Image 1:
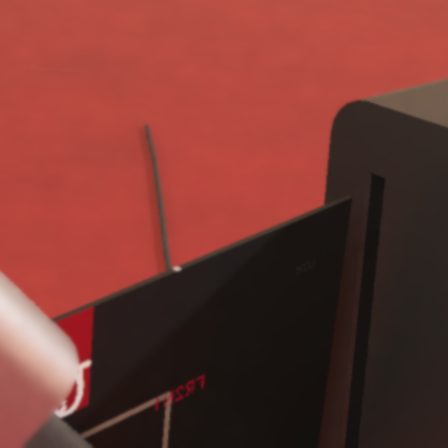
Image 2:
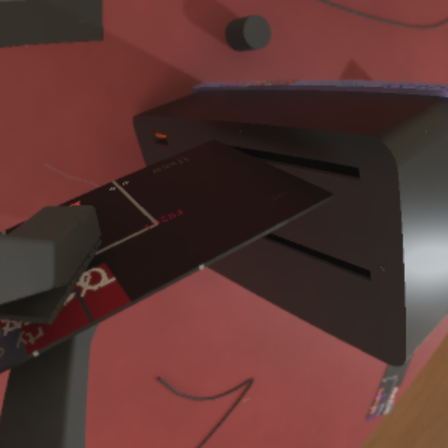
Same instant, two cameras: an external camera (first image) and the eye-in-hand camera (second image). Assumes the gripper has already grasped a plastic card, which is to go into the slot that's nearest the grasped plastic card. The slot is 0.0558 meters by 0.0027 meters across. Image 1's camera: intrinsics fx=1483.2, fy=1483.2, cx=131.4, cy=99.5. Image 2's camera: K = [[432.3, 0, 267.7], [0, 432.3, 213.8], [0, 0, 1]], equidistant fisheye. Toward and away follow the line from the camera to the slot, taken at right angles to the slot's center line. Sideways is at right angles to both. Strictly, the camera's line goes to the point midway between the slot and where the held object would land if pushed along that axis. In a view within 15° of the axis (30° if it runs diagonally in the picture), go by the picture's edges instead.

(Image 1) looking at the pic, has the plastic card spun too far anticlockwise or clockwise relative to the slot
clockwise

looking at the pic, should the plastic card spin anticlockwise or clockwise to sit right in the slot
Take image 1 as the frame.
anticlockwise

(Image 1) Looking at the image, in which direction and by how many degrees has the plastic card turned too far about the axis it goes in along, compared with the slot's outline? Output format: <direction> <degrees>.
clockwise 7

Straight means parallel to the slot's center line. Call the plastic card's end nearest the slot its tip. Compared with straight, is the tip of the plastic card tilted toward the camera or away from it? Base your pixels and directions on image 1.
The tip is tilted 4° toward the camera.

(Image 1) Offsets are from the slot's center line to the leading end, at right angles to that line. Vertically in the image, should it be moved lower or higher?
Lower

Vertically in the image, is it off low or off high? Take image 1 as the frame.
High

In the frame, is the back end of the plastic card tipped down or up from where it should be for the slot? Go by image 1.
down

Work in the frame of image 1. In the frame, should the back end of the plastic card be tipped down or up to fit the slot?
up
